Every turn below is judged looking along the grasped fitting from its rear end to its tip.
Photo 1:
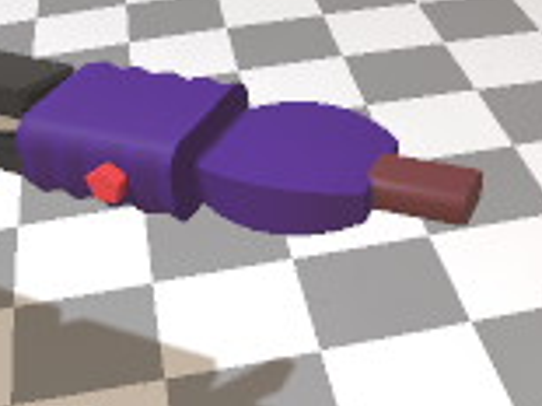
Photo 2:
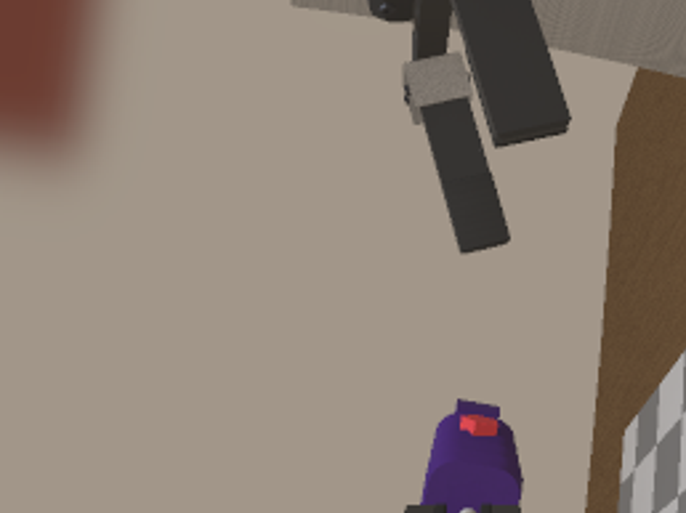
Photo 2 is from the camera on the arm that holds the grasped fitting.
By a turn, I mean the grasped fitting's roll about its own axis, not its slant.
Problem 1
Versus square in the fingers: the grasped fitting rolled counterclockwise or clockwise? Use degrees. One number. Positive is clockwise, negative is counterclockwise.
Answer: 11
